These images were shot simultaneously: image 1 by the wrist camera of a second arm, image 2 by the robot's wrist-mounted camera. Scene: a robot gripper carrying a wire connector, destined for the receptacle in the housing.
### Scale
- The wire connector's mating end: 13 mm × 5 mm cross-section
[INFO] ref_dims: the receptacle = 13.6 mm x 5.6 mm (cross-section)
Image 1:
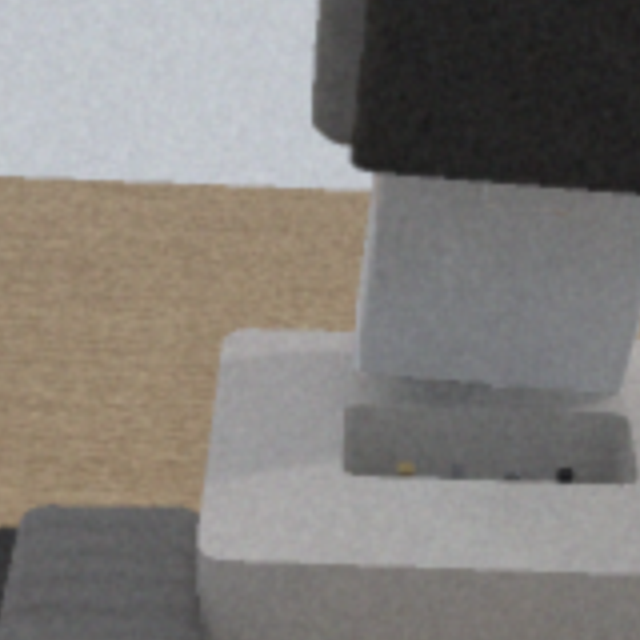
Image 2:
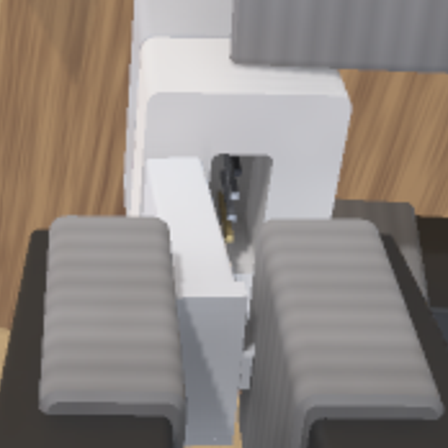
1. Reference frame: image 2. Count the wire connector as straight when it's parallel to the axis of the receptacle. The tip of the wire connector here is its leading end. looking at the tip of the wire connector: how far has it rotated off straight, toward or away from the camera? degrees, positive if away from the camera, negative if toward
+4°

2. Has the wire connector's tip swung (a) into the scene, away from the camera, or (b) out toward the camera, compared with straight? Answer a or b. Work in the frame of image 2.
a

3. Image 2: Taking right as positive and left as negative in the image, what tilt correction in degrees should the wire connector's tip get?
3°

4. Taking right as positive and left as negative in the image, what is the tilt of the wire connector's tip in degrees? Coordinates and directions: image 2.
-3°

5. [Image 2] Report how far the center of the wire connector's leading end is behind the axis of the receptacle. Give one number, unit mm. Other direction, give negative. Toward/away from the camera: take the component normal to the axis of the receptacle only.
-1
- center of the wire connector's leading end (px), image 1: (486, 356)
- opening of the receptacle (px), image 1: (488, 443)
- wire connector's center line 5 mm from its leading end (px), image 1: (503, 271)
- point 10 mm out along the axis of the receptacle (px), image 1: (506, 257)
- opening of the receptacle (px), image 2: (235, 216)
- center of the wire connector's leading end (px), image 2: (169, 218)
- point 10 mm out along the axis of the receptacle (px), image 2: (247, 281)
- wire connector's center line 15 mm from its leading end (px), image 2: (190, 311)
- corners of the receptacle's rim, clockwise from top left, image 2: (212, 153), (273, 155), (256, 273), (199, 272)
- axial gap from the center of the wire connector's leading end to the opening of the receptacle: 1 mm
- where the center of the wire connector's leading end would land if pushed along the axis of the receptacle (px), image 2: (169, 214)
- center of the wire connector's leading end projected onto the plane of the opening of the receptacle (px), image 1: (485, 368)

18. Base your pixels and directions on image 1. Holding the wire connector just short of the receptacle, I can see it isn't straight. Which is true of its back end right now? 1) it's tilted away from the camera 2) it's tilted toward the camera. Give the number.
2

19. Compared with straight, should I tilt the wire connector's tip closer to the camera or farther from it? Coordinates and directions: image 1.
Closer to the camera.
